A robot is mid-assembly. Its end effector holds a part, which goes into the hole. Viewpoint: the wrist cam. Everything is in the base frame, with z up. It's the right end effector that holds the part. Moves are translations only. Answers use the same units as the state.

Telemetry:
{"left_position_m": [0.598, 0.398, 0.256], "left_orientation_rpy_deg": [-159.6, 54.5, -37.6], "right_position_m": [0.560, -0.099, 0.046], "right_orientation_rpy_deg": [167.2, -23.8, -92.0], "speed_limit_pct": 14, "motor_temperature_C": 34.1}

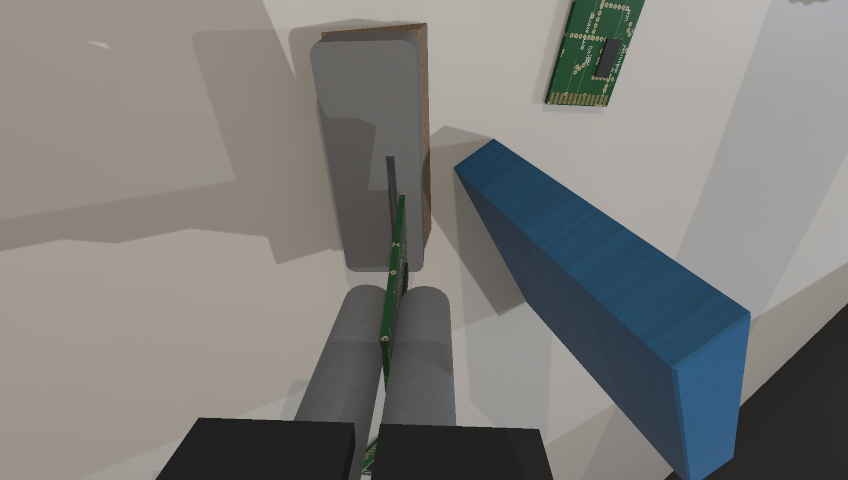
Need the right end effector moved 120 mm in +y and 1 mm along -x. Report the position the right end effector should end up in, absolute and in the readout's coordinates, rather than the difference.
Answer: [0.559, 0.021, 0.046]
